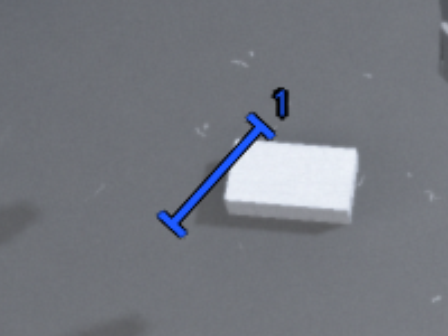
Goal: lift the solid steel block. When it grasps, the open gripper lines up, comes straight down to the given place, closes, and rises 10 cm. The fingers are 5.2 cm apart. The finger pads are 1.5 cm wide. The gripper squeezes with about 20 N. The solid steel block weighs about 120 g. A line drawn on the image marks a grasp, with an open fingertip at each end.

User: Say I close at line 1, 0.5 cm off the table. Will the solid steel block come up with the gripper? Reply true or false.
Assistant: false
